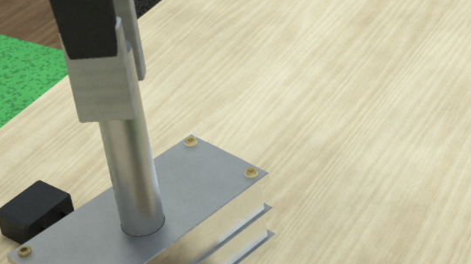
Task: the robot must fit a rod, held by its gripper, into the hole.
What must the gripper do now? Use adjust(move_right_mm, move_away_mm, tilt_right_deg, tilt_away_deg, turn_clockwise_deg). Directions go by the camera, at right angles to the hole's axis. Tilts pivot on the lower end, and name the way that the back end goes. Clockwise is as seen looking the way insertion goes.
adjust(0.0, 0.0, 0, 0, 0)
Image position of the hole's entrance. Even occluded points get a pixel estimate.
[142, 221]
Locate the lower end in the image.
[142, 221]
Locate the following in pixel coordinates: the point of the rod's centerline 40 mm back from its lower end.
[126, 144]
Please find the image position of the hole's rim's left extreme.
[120, 226]
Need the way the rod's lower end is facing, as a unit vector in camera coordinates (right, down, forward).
[0.10, 0.85, 0.52]
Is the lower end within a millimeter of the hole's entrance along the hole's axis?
Yes
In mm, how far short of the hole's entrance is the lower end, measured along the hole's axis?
0 mm
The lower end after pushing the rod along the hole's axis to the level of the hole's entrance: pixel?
[142, 221]
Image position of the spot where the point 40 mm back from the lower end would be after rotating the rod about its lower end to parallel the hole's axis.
[127, 144]
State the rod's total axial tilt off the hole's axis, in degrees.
0 degrees
